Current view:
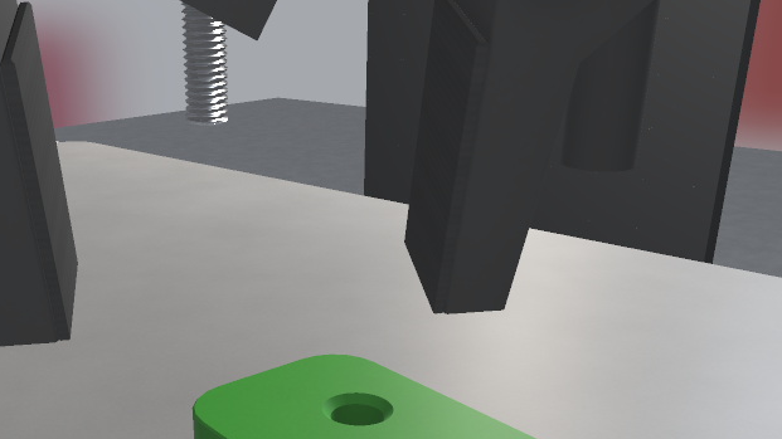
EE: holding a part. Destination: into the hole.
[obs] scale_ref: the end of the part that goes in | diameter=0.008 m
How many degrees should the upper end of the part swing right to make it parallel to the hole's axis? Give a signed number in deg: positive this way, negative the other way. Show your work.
Tip at (207, 121)
10 mm back along its center line: (205, 65)
If it were straight, that would be at (204, 64)
The difference has a component of 1.3 px right
At about 5.58 px/mm, that's 1.3 / 5.58 = 0.2 mm
Its upper end leans asin(0.2 / 10) = 1° that way, so its tip points left
Final answer: -1
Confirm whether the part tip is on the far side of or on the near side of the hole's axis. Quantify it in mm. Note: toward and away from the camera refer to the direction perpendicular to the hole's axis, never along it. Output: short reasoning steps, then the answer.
Tip at (207, 121), hole at (357, 408)
Gap along the axis ≈ 44.0 mm
Pushed straight in, it lands at (217, 341)
Its miss has a component of 69.3 px to the far side
Scale that way ≈ 2.26 px/mm
Offset = 69.3 / 2.26 = 30.7 mm
Final answer: 30.7 mm to the far side
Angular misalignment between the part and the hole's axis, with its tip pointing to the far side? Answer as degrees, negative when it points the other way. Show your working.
If it were straight, the part would be seen about 82° from end-on
It's seen about 77° from end-on
Its upper end leans 82 - 77 = 5° to the near side, so its tip points to the far side
Final answer: 5
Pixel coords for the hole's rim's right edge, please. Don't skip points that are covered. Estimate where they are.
(384, 408)
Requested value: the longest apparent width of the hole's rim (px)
54
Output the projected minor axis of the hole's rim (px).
25
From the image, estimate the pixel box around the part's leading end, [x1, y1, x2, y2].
[186, 116, 228, 126]
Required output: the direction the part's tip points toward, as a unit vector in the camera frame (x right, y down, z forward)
[-0.01, 0.89, 0.45]
